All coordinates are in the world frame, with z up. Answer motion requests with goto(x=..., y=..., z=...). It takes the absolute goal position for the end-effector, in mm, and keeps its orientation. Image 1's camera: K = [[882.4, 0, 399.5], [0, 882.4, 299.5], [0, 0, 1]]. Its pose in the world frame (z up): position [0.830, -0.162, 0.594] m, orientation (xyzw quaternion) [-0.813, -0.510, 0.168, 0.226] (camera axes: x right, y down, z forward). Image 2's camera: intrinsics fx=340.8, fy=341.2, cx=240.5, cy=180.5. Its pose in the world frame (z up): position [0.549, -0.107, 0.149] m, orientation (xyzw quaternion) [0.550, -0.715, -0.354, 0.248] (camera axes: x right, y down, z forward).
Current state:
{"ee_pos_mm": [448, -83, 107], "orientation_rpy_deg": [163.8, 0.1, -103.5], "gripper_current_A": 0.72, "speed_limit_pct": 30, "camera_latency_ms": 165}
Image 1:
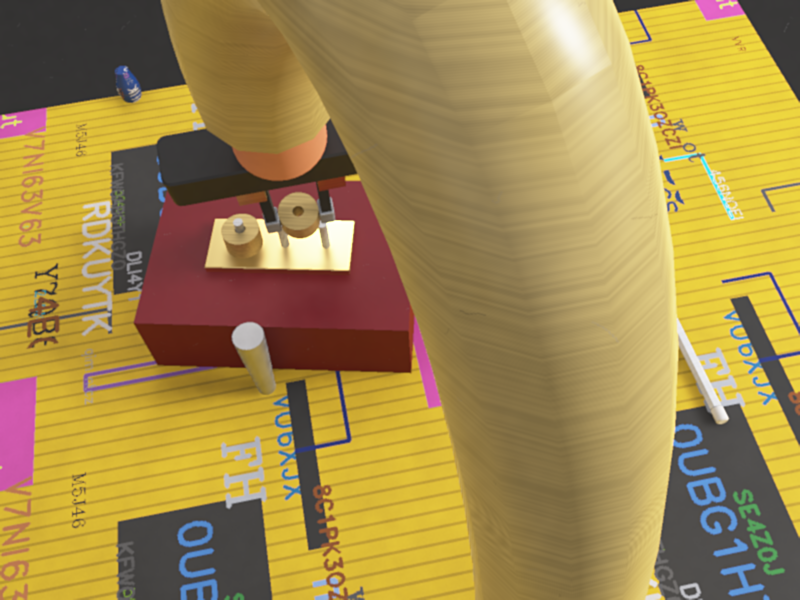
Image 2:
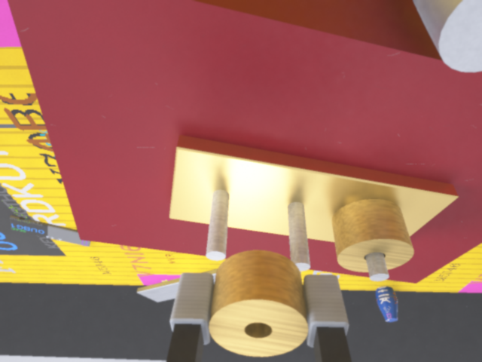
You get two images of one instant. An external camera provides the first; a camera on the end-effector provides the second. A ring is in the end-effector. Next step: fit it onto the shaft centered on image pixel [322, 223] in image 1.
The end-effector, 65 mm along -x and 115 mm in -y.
goto(x=383, y=-198, z=107)

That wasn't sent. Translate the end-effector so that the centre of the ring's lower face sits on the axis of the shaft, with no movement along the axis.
goto(x=451, y=-69, z=107)
